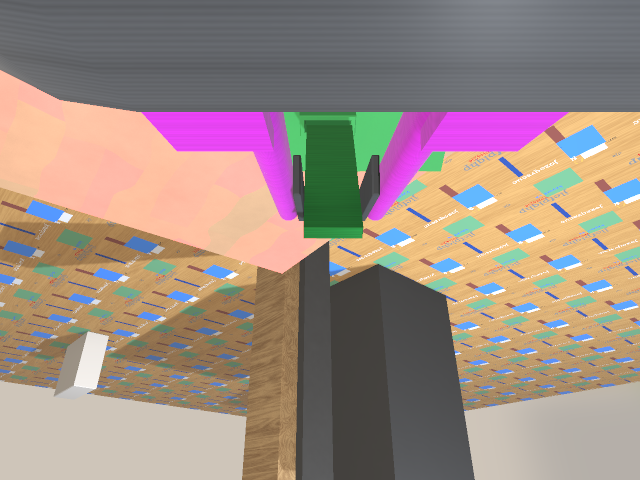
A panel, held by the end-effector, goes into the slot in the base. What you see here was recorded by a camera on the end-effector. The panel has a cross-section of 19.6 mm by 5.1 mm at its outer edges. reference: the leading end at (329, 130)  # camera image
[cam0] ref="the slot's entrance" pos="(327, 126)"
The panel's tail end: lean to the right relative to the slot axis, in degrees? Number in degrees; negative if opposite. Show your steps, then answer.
Leading end at (329, 130)
50 mm back along its center line: (332, 202)
If it were straight, that would be at (332, 202)
The difference has a component of 0.2 px to the left
At about 2.82 px/mm, that's 0.2 / 2.82 = 0.1 mm
Its tail end leans asin(0.1 / 50) = 0° that way
=> 0
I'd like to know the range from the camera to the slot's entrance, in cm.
20.6 cm
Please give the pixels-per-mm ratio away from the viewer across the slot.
2.1
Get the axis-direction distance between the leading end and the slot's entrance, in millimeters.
1.5 mm
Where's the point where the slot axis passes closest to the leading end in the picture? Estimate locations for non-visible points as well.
(327, 128)
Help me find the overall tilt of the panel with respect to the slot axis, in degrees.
0°
